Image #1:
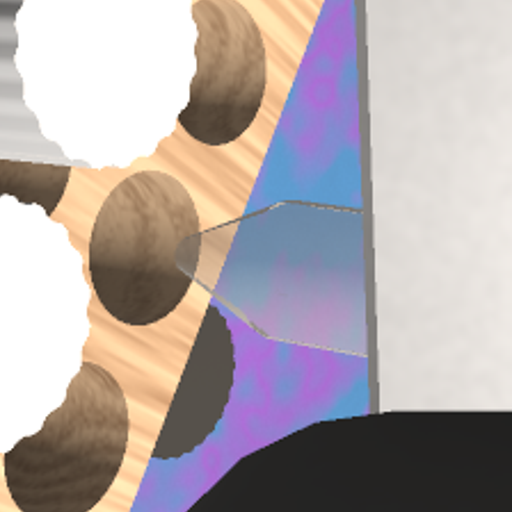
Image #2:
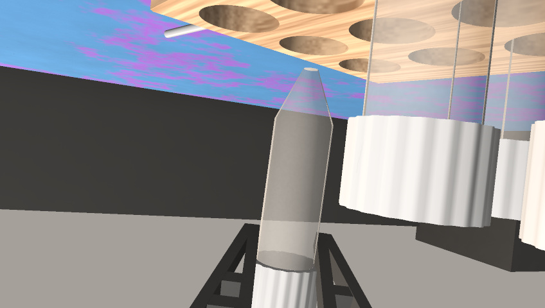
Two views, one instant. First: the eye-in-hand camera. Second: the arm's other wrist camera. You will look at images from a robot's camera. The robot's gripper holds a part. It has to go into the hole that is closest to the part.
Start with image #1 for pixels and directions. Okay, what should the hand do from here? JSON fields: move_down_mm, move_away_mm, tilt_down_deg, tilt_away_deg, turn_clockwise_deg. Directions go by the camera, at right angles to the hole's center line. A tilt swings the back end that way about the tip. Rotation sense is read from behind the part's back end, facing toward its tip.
{"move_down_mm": -0.1, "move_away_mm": 0.2, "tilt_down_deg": -1, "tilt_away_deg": -1, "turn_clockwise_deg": 0}
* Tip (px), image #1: x=186, y=254
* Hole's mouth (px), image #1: x=147, y=248
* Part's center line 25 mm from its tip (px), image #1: x=345, y=279
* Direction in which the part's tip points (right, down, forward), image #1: [-0.88, -0.12, 0.45]
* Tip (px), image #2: x=311, y=69
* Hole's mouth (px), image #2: x=313, y=46
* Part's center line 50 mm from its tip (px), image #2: x=288, y=234
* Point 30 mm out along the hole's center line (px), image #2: x=302, y=145
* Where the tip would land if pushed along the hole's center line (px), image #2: x=313, y=46
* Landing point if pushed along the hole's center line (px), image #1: x=146, y=248
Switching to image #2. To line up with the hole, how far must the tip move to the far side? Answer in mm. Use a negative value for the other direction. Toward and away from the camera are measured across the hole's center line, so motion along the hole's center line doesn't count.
0
